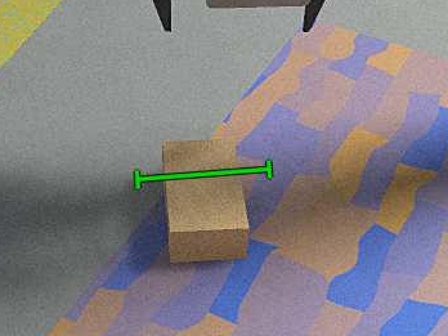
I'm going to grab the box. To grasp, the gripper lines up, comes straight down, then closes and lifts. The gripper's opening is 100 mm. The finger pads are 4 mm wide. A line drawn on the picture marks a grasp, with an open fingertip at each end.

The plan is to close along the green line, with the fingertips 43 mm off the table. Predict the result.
The fingers miss it, and close on air.
